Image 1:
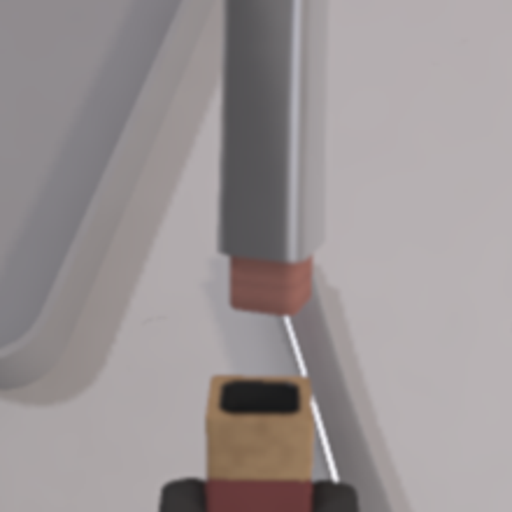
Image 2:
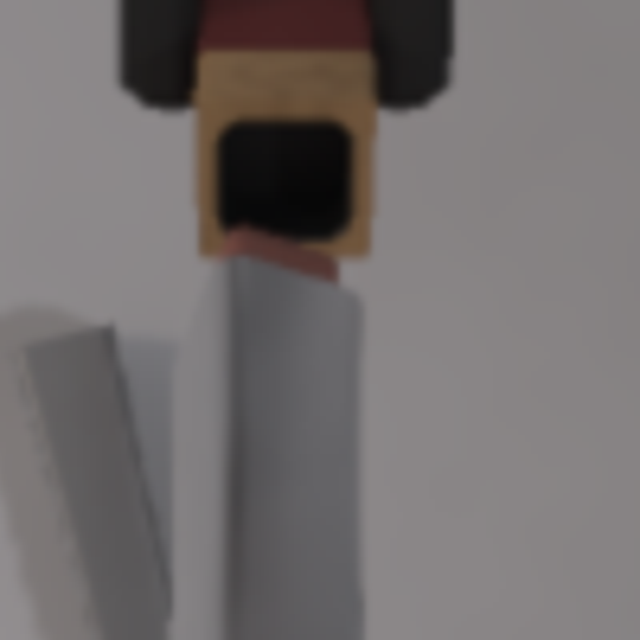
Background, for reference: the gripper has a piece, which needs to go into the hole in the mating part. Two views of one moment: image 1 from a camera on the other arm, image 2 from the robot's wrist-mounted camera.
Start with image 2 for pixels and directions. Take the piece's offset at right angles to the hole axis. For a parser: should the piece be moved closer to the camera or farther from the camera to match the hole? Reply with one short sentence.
It should be moved closer to the camera.
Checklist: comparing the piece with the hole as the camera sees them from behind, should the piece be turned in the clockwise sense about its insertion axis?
No
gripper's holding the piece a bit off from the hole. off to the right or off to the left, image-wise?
to the left
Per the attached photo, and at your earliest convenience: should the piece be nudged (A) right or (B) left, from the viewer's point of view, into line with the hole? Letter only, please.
A
